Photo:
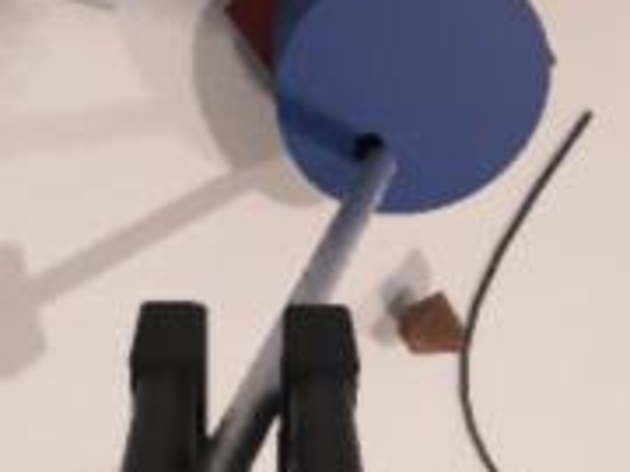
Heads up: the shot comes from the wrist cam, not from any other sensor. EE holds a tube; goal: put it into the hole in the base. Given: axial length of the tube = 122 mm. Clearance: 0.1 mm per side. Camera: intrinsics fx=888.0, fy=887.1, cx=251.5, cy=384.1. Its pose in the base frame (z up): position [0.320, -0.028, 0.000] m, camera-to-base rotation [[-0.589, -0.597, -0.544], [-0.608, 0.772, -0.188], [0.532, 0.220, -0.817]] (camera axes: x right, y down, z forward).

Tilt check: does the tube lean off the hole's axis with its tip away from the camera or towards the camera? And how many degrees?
11° away
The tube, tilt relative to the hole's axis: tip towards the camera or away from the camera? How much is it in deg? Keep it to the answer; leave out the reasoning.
11° away
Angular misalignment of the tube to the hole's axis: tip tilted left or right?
Right
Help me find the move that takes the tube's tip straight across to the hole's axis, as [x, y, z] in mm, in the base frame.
[4.5, 0.3, -0.3]
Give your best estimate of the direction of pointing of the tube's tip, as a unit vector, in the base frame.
[-0.26, -0.76, -0.59]
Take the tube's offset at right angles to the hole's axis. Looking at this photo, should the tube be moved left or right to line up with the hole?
It should be moved left.
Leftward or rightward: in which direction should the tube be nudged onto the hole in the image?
Leftward
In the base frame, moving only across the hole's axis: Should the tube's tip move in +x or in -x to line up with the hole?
+x
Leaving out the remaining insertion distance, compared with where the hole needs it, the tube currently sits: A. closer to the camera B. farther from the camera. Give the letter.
B
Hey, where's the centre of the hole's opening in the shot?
(368, 147)
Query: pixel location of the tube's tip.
(380, 163)
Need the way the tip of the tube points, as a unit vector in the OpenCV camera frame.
[0.30, -0.56, 0.77]
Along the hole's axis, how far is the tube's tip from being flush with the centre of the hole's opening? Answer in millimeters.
1 mm
